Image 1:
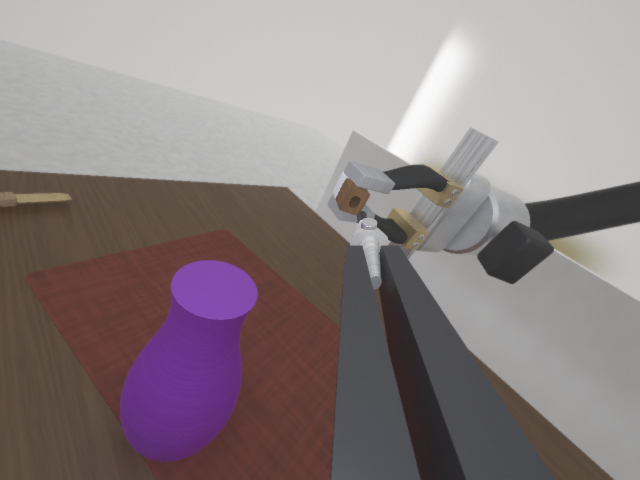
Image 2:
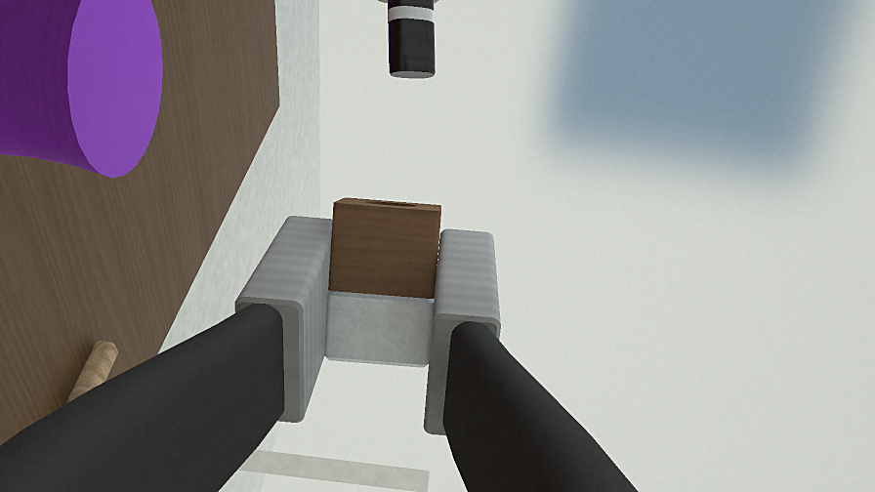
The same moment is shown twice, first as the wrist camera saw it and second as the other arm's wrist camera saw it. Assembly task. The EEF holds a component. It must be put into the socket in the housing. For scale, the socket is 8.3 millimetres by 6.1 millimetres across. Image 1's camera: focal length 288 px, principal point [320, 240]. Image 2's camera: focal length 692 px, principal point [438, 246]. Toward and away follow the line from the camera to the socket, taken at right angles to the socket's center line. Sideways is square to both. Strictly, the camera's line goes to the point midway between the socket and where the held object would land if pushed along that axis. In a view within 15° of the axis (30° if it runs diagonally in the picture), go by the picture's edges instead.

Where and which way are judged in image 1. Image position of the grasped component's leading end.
[361, 216]
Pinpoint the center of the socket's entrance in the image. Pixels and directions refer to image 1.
[354, 202]
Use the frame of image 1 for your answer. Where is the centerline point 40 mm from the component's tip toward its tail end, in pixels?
[372, 269]
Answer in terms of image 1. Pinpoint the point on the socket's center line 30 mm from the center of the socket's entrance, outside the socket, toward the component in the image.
[367, 230]
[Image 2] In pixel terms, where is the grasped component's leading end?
[412, 75]
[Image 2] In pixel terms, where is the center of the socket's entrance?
[390, 204]
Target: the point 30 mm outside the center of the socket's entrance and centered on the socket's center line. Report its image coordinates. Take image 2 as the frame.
[404, 6]
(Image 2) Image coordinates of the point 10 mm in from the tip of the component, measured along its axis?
[410, 10]
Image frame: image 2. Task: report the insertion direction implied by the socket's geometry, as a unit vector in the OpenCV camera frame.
[-0.08, 0.99, 0.13]
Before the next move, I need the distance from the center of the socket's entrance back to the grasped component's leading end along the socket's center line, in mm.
20.1 mm
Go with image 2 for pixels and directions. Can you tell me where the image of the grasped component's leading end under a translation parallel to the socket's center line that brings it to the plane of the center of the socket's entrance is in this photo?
[402, 204]
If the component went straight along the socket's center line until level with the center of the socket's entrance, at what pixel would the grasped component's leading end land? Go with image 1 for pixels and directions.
[353, 198]
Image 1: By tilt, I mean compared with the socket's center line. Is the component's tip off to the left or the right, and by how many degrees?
The right, 8°
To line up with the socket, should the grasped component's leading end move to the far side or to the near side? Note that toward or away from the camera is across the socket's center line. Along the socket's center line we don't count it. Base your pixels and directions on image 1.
Far side
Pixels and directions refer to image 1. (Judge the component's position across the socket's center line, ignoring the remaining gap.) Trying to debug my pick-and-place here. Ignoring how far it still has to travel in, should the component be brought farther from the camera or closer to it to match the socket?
Farther
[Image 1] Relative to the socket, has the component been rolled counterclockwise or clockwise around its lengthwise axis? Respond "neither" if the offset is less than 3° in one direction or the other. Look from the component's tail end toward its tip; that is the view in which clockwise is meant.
Counterclockwise
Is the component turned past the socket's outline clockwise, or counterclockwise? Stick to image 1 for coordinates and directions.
counterclockwise
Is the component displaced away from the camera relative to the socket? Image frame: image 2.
Yes
